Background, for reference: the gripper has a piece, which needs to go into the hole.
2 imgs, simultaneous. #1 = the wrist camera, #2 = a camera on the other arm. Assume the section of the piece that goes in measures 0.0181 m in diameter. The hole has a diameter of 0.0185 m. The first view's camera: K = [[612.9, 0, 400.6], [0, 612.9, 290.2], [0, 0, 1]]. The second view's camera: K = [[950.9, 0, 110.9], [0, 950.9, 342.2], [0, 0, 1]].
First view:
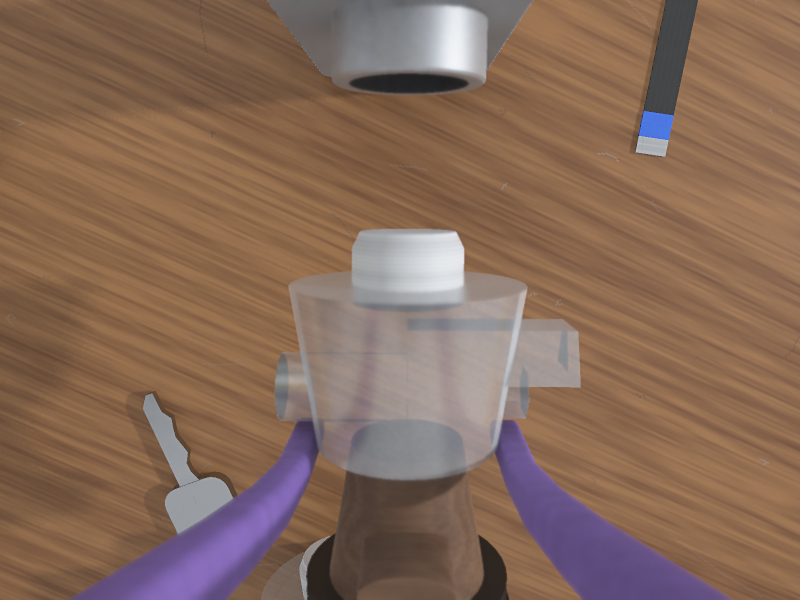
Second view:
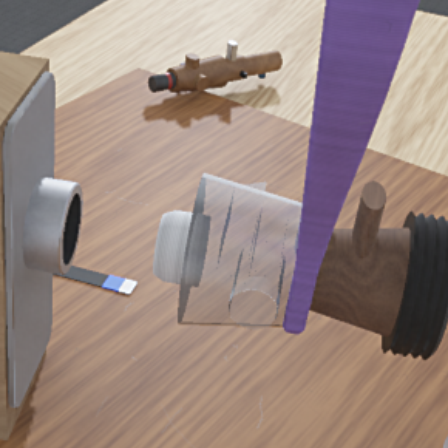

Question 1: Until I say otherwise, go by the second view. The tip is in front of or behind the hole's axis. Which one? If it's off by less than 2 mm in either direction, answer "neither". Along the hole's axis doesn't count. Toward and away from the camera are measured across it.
neither
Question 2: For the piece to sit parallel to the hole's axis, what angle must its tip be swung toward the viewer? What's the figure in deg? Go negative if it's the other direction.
0.1
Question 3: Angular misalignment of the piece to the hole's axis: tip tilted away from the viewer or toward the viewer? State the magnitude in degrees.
away, 0.1°
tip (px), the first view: x=407, y=231
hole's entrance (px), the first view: x=408, y=84
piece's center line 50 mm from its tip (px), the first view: x=406, y=521
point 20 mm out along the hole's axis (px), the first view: x=408, y=214
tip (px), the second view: x=159, y=244
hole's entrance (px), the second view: x=71, y=229
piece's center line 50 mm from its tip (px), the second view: x=360, y=276
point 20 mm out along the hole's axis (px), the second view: x=148, y=242
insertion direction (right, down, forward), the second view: [-0.97, -0.18, 0.14]
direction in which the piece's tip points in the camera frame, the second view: [-0.97, -0.17, 0.15]
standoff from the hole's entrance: 22.6 mm
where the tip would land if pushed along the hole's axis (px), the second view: x=71, y=230
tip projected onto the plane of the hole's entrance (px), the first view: x=408, y=84
